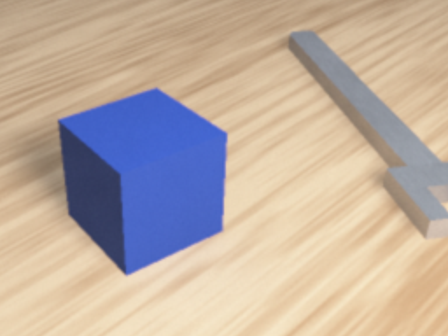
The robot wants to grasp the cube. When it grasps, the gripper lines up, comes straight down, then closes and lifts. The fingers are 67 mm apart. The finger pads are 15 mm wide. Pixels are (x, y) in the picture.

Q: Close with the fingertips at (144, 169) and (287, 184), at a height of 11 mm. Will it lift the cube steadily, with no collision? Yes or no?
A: No
